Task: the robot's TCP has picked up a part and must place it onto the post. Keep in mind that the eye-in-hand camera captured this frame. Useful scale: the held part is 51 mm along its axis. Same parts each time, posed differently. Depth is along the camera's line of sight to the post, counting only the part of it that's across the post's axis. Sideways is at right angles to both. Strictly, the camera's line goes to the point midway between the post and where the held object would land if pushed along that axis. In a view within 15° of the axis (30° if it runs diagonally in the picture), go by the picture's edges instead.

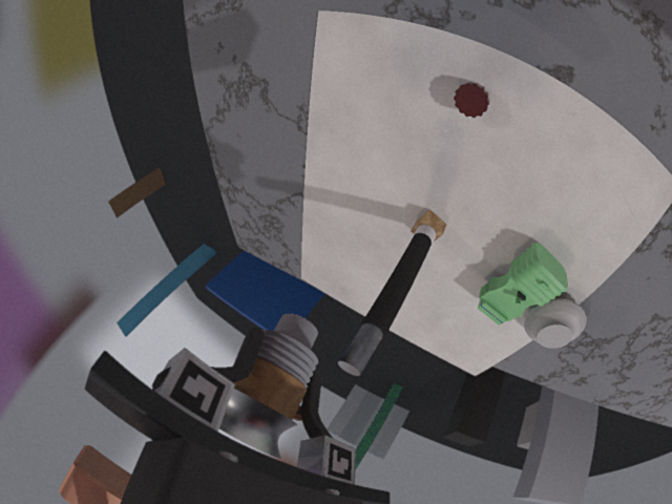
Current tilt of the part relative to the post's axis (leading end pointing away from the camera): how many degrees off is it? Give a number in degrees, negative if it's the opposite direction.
4
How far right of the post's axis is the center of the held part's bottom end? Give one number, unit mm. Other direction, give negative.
-28.3
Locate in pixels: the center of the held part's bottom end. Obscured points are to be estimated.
(299, 325)
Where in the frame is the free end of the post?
(349, 368)
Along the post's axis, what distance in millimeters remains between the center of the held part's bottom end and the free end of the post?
1.7 mm

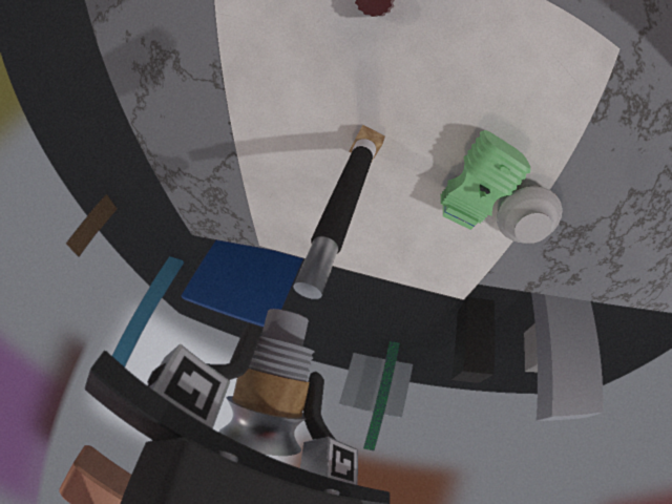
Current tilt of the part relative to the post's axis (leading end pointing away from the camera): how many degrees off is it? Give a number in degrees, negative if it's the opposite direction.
-8
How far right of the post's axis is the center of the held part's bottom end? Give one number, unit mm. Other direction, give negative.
-3.5
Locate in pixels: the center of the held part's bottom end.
(288, 315)
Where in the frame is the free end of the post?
(307, 291)
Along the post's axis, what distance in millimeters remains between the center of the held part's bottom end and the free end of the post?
9.9 mm

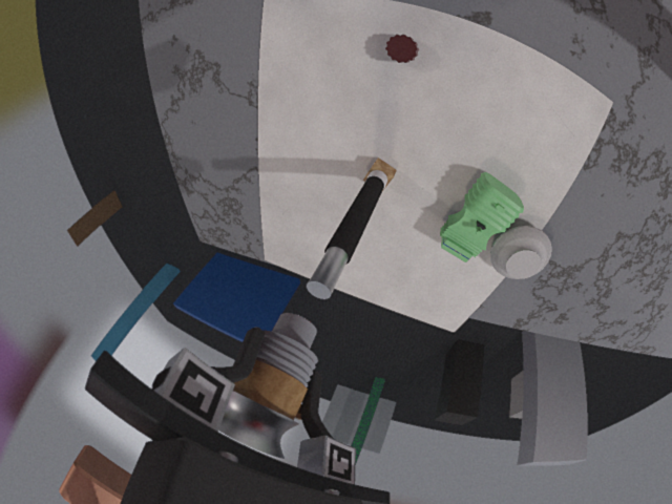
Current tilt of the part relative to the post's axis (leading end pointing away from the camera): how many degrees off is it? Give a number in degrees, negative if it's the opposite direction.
-1
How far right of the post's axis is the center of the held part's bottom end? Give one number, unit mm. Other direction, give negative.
-0.7
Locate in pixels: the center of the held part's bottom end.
(298, 324)
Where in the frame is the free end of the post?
(318, 290)
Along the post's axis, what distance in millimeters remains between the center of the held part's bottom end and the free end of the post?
18.6 mm

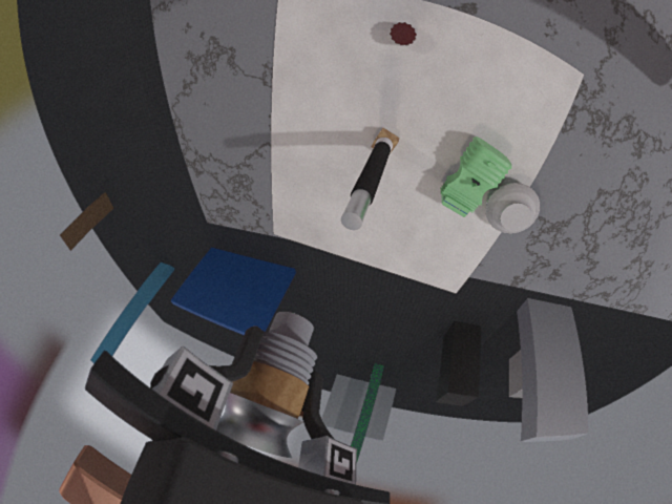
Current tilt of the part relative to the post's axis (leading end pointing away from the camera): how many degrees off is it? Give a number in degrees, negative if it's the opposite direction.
-1
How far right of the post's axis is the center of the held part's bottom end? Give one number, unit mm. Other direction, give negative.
-4.8
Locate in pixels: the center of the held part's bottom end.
(294, 322)
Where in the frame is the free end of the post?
(351, 221)
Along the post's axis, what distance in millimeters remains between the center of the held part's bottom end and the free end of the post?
59.5 mm

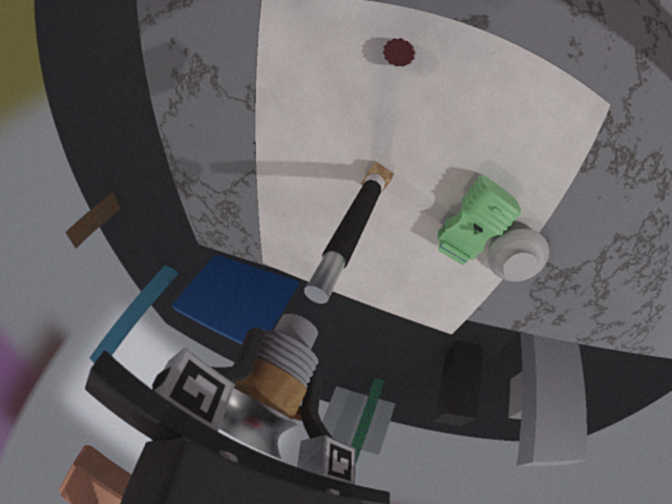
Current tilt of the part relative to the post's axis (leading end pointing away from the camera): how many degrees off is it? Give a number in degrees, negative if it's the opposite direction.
0
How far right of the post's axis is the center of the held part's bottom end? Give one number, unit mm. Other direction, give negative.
0.0
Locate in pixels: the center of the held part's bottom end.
(299, 325)
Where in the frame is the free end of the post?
(316, 294)
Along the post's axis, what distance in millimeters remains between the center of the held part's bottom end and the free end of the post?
17.2 mm

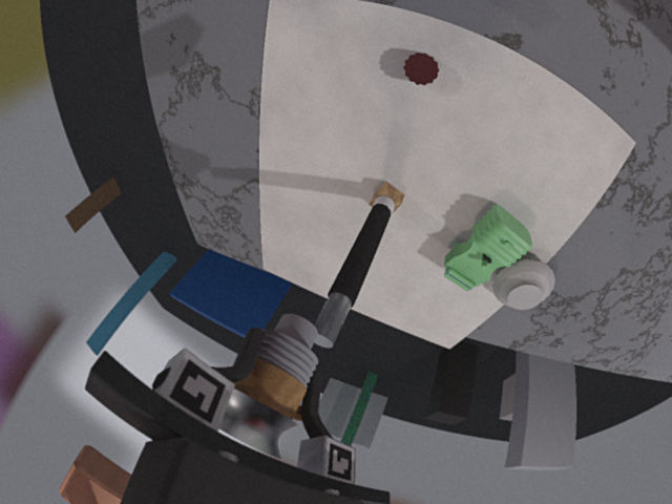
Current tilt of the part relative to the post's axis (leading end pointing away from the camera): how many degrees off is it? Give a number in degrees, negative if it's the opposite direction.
2
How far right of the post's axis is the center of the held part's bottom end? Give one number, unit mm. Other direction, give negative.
-10.8
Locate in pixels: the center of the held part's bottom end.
(299, 325)
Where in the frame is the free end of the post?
(320, 340)
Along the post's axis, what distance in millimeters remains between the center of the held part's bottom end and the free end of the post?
1.5 mm

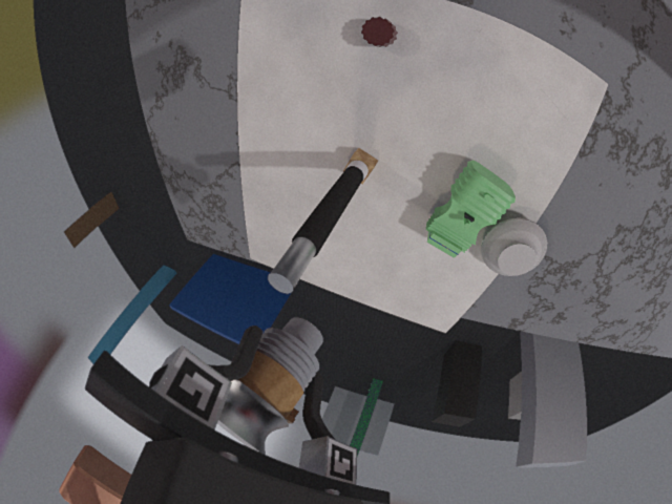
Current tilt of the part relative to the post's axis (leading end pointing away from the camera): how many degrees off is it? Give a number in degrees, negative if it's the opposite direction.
4
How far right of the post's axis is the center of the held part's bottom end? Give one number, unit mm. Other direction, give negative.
19.1
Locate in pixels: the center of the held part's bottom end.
(306, 331)
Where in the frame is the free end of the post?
(280, 283)
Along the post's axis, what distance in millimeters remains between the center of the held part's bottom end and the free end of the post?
9.1 mm

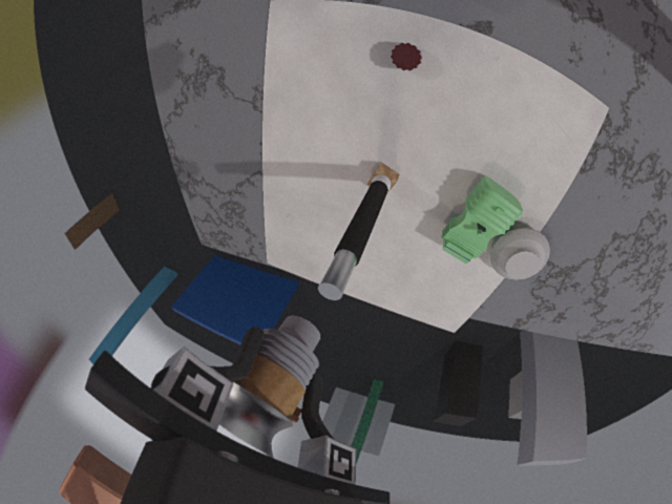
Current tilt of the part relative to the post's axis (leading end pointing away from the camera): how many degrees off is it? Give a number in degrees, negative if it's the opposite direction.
3
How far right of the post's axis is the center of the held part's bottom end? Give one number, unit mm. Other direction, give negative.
-3.3
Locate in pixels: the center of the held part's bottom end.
(303, 328)
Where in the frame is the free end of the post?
(329, 291)
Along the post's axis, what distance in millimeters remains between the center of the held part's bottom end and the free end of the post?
22.4 mm
